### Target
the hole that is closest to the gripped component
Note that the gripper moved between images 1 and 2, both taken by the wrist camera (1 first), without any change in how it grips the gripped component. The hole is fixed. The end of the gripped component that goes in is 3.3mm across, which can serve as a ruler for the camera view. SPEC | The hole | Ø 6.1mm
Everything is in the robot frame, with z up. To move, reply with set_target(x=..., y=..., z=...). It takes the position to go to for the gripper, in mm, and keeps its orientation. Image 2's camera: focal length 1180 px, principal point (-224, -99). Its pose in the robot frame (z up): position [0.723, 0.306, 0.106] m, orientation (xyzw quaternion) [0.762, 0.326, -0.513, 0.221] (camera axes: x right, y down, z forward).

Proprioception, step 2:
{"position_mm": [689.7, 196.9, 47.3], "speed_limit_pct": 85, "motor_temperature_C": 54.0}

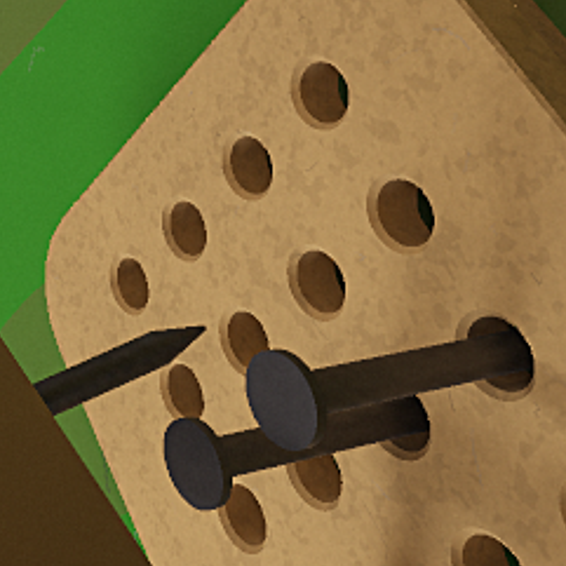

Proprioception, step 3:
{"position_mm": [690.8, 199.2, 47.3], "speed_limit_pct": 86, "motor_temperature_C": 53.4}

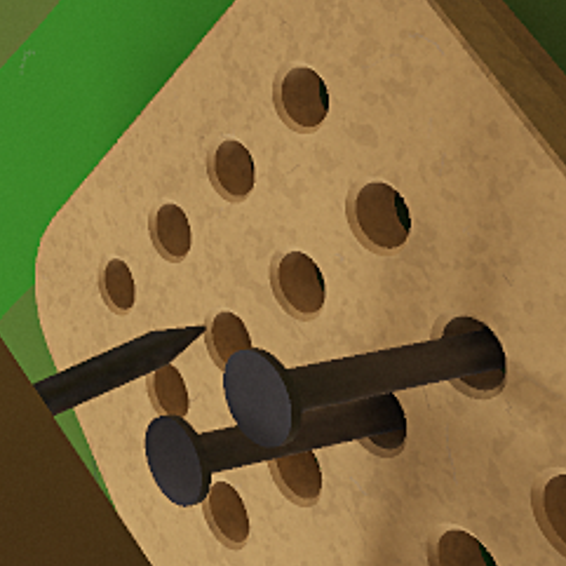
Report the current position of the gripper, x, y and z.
[690.8, 199.2, 47.3]
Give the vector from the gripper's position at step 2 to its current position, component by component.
[1.1, 2.3, 0.0]
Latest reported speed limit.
86%
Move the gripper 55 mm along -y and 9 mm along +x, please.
set_target(x=699.8, y=144.2, z=47.3)
